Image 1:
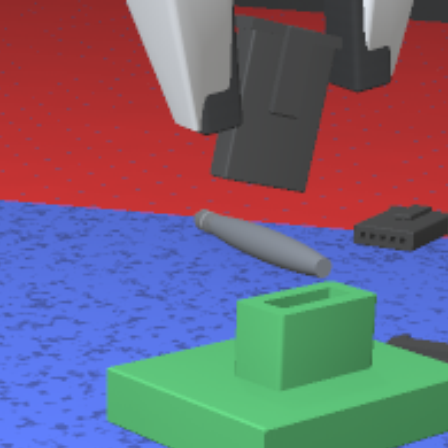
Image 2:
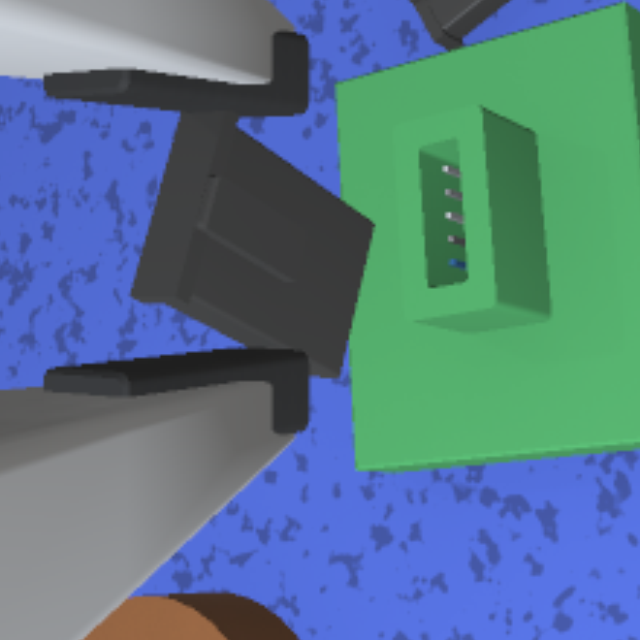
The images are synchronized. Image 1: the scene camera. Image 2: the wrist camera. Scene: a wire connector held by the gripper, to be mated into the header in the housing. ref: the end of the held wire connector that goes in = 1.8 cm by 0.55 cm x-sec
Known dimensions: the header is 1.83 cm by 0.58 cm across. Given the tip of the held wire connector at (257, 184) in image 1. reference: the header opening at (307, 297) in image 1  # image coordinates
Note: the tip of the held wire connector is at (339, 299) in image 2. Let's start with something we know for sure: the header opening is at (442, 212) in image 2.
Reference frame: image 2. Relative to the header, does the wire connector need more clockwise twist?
No.
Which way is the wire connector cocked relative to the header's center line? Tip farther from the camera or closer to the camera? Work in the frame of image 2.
Closer
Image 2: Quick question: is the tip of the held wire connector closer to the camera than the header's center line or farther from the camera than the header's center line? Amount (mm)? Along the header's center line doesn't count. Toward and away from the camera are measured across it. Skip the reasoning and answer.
Closer, 4.8 mm
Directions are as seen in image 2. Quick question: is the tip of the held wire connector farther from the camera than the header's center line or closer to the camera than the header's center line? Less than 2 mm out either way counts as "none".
Closer
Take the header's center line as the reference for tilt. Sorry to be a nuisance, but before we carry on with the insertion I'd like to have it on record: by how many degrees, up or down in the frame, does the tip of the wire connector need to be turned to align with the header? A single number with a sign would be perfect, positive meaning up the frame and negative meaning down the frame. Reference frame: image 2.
+12°
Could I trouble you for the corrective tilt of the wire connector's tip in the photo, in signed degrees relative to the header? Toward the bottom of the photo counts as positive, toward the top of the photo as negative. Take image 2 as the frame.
-12°
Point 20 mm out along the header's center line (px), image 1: (313, 191)
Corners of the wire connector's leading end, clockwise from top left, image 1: (208, 174), (289, 188), (306, 193), (224, 179)
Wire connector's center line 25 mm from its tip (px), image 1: (287, 39)
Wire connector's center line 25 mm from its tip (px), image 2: (193, 209)
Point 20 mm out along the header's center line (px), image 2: (351, 182)
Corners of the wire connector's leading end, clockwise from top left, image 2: (337, 223), (377, 222), (341, 379), (300, 377)
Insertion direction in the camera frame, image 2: [0.58, 0.16, 0.80]
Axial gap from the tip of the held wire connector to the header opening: 22.7 mm
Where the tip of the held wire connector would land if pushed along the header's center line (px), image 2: (446, 322)
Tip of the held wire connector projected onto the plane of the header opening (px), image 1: (252, 308)
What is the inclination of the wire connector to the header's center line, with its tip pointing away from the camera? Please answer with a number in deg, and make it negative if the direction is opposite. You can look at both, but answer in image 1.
-9
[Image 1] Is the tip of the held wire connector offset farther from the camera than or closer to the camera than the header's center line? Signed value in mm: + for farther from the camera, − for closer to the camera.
-9.1
